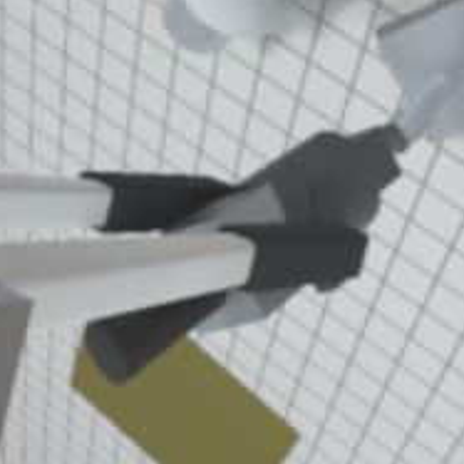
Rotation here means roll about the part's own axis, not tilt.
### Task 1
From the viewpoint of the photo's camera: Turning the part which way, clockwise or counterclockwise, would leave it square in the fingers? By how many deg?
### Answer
Clockwise, 32 deg
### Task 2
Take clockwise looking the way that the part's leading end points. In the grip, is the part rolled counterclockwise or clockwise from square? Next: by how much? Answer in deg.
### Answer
Counterclockwise, 32 deg
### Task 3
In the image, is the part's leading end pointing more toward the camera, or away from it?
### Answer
Away
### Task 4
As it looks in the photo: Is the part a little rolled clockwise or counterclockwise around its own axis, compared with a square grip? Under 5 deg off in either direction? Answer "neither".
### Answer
Counterclockwise
